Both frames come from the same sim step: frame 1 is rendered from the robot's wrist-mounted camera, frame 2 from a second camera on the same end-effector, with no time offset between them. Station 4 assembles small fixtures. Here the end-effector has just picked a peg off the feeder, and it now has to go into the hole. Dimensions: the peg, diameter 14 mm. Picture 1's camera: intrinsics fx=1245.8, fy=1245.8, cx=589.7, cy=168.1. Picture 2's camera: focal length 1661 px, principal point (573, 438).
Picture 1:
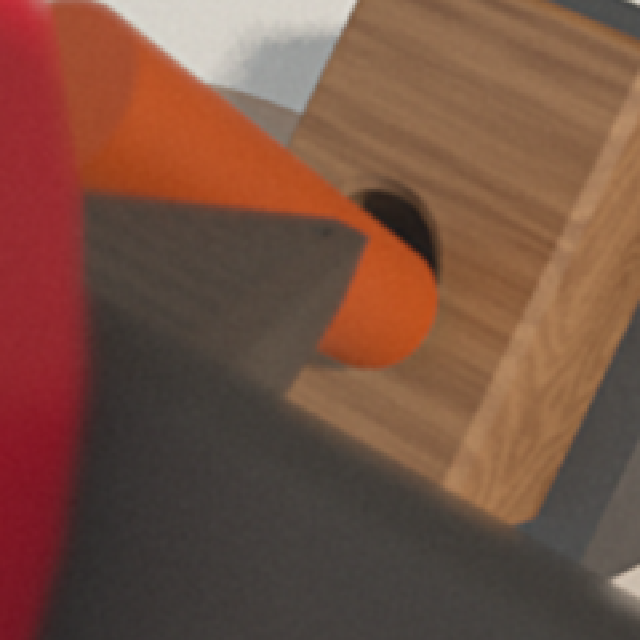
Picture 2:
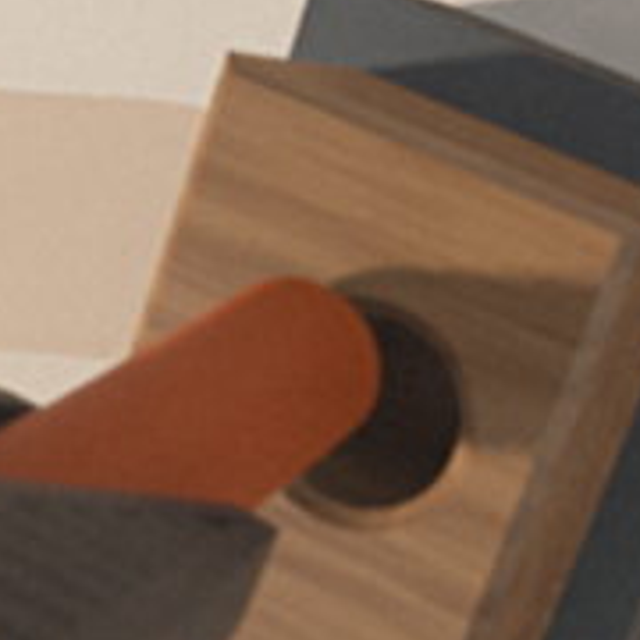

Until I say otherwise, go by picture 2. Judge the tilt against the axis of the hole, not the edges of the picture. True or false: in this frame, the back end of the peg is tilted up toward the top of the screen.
False
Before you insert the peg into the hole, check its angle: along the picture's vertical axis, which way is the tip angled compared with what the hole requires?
Up
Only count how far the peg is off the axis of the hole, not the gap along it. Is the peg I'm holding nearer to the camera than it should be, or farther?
It's farther than it should be.
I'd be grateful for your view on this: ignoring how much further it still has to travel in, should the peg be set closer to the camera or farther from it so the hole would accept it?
closer
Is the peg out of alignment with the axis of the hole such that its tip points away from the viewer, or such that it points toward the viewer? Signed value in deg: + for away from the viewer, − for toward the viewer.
-8
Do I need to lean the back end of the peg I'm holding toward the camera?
Yes.
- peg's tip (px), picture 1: (375, 305)
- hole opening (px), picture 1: (361, 260)
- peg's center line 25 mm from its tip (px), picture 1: (266, 233)
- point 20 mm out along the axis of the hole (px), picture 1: (258, 243)
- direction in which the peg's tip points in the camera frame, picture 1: [0.24, 0.36, 0.90]
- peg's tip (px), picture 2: (299, 360)
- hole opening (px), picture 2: (359, 415)
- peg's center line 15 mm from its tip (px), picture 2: (206, 425)
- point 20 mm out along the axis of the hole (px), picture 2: (254, 456)
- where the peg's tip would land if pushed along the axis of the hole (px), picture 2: (313, 356)
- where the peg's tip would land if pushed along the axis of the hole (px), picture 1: (388, 306)
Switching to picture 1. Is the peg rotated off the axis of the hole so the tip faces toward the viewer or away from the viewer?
away
